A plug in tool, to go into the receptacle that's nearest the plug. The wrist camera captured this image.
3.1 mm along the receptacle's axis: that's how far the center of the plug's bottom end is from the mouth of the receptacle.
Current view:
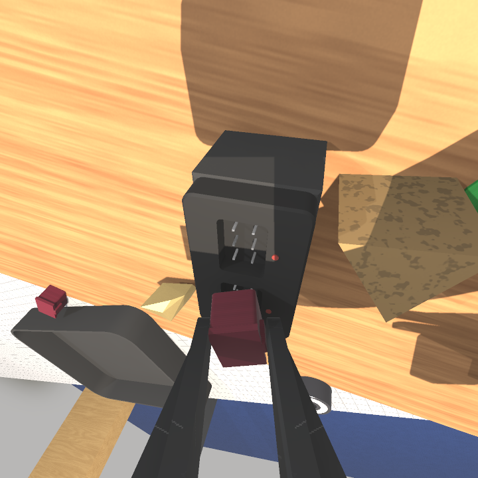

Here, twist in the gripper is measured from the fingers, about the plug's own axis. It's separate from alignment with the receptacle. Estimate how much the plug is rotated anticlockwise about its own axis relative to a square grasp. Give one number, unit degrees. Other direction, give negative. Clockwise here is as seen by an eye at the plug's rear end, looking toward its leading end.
10
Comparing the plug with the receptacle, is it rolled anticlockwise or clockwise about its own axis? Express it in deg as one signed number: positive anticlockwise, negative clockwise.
10
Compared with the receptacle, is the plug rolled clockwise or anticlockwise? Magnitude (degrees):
10° anticlockwise
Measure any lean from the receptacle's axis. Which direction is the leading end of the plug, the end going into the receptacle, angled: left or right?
left
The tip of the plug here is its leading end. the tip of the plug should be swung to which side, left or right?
right
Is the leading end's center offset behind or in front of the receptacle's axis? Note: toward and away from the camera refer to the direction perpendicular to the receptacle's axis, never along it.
In front
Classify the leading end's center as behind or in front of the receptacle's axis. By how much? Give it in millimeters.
2.1 mm in front
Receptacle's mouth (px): [241, 304]
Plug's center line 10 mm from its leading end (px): [238, 334]
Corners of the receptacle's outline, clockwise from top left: [220, 281], [262, 290], [259, 325], [222, 316]
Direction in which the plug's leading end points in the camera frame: [0.00, -0.68, 0.73]
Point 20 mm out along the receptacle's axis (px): [224, 356]
